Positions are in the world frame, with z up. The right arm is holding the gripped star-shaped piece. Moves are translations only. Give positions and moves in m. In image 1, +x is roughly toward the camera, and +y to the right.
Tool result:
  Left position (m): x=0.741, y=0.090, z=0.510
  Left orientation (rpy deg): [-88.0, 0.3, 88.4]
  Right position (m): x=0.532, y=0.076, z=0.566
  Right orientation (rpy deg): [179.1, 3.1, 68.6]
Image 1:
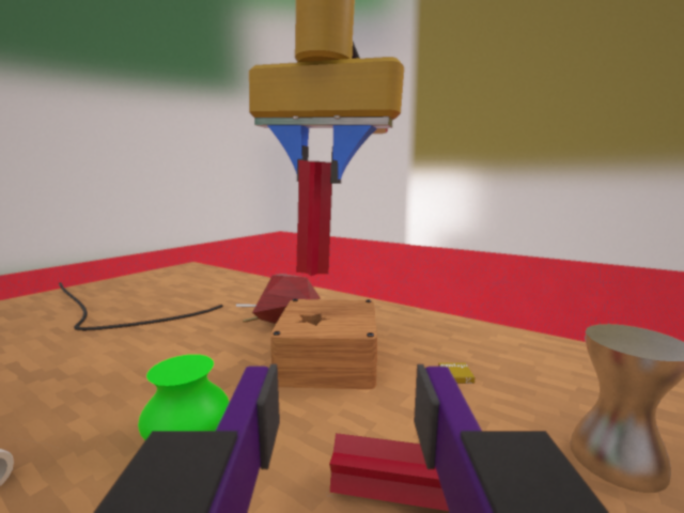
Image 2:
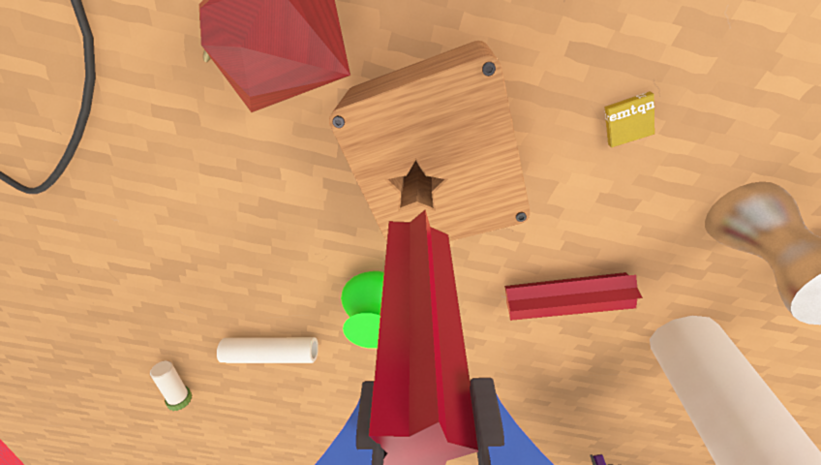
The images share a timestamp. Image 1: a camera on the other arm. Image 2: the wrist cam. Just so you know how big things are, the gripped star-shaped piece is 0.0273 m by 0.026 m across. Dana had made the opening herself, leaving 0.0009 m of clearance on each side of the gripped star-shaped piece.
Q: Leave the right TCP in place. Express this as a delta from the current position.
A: x=0.000, y=0.000, z=0.000
